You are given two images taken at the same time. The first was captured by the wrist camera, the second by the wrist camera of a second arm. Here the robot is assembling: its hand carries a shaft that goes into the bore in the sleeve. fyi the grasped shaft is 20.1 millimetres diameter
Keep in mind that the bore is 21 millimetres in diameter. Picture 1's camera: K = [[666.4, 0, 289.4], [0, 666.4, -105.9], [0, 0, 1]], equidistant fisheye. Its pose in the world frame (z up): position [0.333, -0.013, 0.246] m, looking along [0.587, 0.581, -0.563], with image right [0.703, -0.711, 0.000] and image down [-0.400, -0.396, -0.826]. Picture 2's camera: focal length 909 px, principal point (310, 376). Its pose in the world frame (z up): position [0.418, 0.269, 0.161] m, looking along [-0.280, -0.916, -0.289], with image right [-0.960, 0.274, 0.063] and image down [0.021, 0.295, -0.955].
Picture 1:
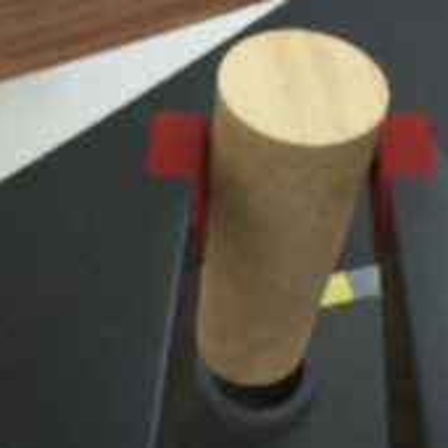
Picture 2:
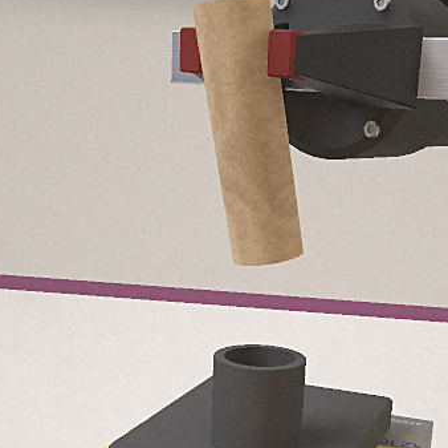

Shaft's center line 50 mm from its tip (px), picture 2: (241, 71)
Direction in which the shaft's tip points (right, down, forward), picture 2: [0.13, 0.93, 0.35]
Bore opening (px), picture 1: (257, 368)
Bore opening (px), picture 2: (260, 356)
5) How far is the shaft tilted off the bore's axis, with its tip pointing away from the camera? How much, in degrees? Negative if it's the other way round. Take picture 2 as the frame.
3.6
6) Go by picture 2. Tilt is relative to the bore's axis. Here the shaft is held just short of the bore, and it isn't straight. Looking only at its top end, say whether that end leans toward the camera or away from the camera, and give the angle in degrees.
Toward the camera, 3.6°
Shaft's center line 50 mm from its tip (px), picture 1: (285, 177)
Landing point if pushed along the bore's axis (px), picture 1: (257, 374)
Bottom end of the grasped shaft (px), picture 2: (268, 256)
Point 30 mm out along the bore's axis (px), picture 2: (265, 253)
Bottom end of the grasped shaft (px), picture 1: (251, 338)
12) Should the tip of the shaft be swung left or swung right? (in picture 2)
It should be swung left.
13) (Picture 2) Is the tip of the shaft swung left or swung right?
It's swung right.
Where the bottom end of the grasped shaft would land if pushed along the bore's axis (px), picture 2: (263, 355)
